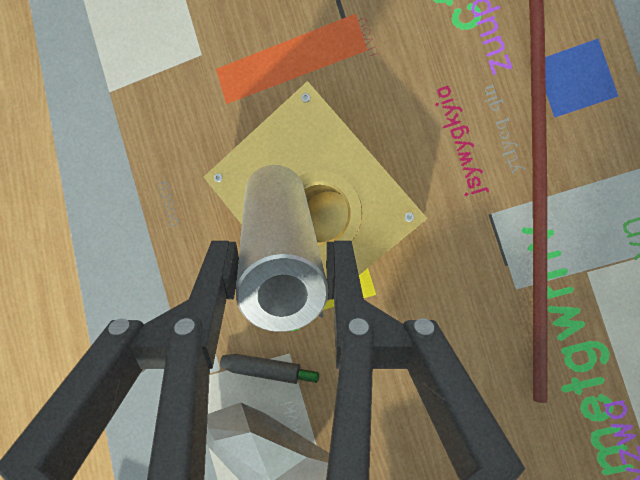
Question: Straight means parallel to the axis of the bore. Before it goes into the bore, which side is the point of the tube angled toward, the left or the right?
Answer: It's angled toward the left.
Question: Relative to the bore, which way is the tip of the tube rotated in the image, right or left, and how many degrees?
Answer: Left, 16 degrees
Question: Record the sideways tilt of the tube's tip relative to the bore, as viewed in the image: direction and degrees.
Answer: Left, 16°
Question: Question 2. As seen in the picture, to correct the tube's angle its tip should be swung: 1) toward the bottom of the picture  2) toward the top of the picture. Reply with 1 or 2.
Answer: 1
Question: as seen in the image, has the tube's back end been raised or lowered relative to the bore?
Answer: it's been lowered.
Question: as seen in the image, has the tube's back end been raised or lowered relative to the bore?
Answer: it's been lowered.
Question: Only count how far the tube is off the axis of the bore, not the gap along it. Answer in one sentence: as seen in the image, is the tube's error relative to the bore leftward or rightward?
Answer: Its error is leftward.
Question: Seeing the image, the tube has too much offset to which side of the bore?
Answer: The left
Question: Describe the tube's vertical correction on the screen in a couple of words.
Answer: Move it down
